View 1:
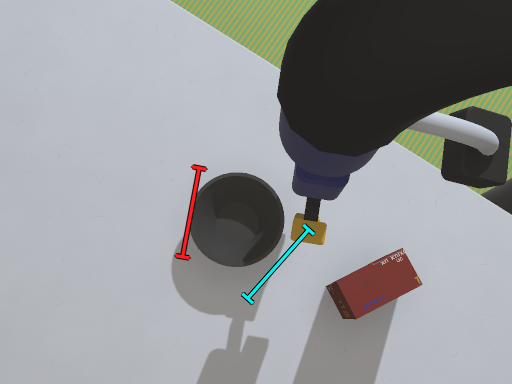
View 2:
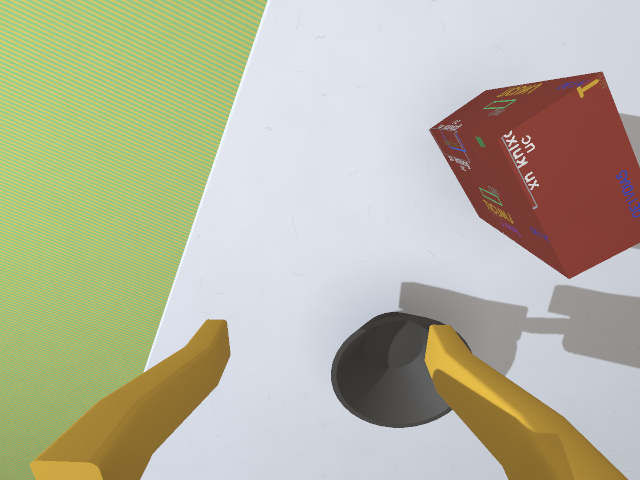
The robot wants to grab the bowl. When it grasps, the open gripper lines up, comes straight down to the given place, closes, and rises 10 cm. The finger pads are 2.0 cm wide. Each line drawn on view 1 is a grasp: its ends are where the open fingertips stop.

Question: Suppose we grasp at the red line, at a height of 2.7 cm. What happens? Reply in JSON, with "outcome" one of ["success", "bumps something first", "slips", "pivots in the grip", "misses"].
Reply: {"outcome": "slips"}
